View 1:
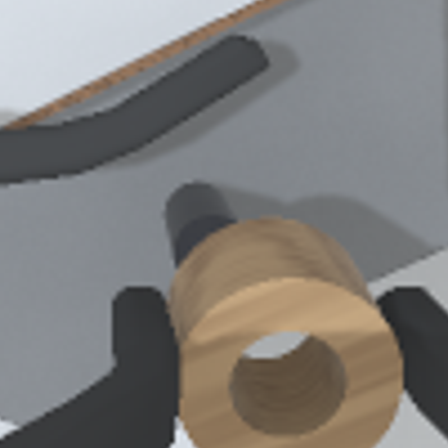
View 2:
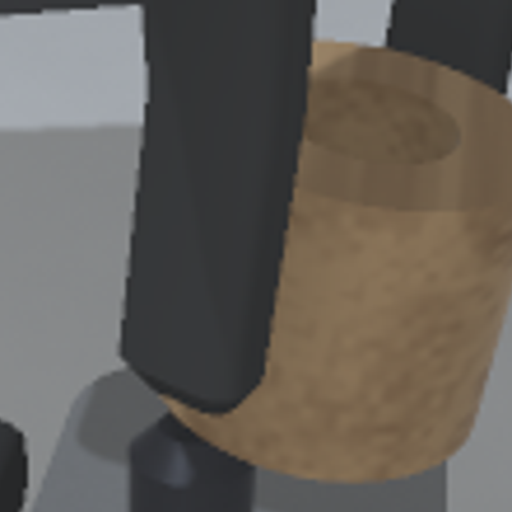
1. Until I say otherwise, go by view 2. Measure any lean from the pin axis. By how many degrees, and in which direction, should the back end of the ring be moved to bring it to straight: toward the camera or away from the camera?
4°, away from the camera
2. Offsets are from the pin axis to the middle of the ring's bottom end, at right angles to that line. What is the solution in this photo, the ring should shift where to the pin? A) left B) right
A
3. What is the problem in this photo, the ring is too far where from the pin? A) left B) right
B
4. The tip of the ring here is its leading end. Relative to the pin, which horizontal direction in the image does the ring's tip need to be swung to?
Right
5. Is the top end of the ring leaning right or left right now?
Right
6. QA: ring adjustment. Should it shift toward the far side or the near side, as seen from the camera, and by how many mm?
Near side, 2.0 mm
